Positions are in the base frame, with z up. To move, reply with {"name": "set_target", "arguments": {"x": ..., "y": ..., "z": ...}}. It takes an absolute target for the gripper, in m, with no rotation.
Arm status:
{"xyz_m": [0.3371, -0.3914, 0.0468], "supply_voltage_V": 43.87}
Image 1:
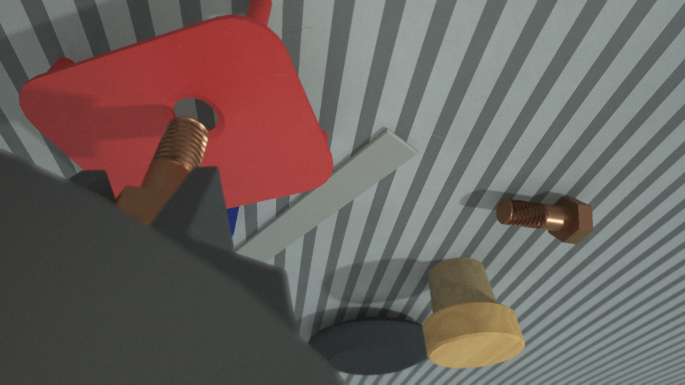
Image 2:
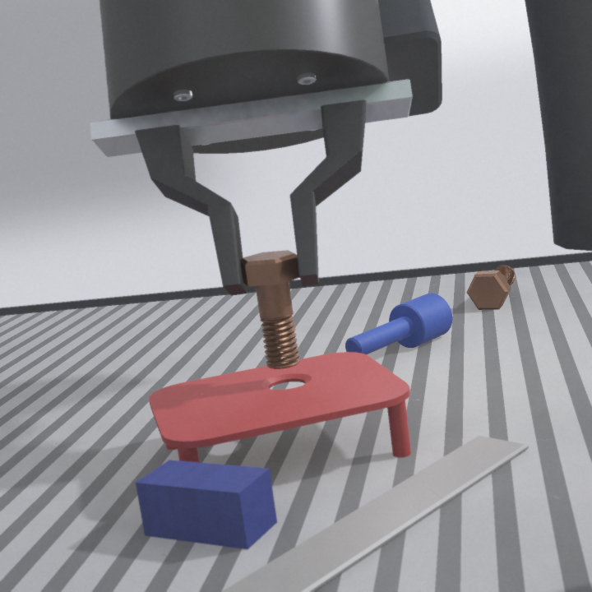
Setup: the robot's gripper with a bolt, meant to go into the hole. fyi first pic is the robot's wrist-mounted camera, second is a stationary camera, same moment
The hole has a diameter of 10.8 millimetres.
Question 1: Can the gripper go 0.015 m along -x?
{"name": "set_target", "arguments": {"x": 0.3221, "y": -0.3914, "z": 0.0468}}
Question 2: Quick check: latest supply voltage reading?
43.87 V
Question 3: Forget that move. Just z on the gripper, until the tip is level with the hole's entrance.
{"name": "set_target", "arguments": {"x": 0.3371, "y": -0.3914, "z": 0.0415}}
